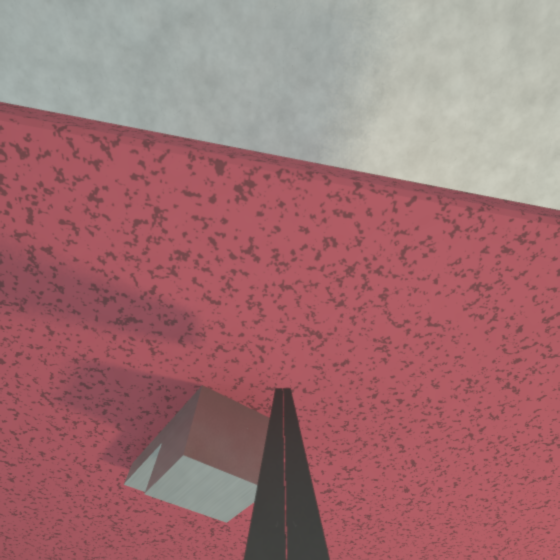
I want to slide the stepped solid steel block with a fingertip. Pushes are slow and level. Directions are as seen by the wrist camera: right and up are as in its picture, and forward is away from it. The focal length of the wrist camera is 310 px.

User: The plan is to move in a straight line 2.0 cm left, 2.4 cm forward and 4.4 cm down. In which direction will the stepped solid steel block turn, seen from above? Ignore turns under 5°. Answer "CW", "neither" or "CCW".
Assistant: CW
